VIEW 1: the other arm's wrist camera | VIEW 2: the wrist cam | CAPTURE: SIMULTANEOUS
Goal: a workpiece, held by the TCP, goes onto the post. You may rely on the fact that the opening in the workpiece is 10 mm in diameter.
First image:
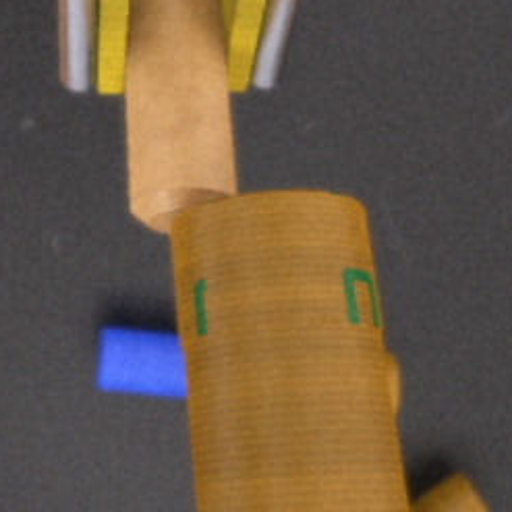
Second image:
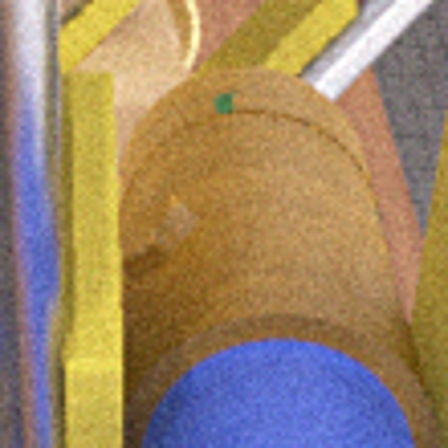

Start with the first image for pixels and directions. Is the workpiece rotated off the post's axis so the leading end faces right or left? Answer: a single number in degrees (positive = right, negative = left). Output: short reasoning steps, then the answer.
Leading end at (265, 216)
20 mm back along its center line: (296, 473)
If it were straight, that would be at (291, 471)
The difference has a component of 6.0 px right
At about 13.45 px/mm, that's 6.0 / 13.45 = 0.4 mm
Its rear end leans asin(0.4 / 20) = 1° that way, so its leading end points left
=> -1

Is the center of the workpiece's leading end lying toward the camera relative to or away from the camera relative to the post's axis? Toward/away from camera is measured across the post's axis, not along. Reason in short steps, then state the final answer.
The first image: leading end at (265, 216), post at (185, 222)
The second image: leading end at (242, 186), post at (135, 152)
Let g be the gap along the axis, d the offset away from the first image's camera, and s the offset to the right in the first image
s ≈ 6.8 mm
In the first image it looks -0.1 mm out along the axis: 0.94 g + 0.33 d - 0.01 s = -0.1
In the second image it looks 6.6 mm across the axis (right is positive): -0.7 d + 0.71 s = 6.6
Solving: g = 0.9 mm, d = -2.5 mm
=> Toward

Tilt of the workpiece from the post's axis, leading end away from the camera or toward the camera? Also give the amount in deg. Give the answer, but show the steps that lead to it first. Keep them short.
Leading end at (265, 216)
20 mm back along its center line: (296, 473)
If it were straight, that would be at (291, 471)
The difference has a component of 3.3 px away from the camera
At about 1.92 px/mm, that's 3.3 / 1.92 = 1.7 mm
Its rear end leans asin(1.7 / 20) = 5° that way, so its leading end points toward the camera
=> Toward, 5 degrees

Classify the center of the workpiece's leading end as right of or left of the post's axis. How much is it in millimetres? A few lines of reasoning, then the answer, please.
Leading end at (265, 216), post at (185, 222)
Gap along the axis ≈ 0.8 mm
Pushed straight on, it lands at (264, 207)
Its miss has a component of 80.3 px right
Scale that way ≈ 11.86 px/mm
Offset = 80.3 / 11.86 = 6.8 mm
=> Right, 6.8 mm
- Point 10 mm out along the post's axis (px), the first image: (192, 338)
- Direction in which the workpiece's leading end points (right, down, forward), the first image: [-0.04, -0.91, 0.42]
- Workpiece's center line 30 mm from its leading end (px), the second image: (263, 364)
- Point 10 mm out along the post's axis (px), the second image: (139, 189)
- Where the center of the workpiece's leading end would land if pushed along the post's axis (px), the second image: (241, 183)
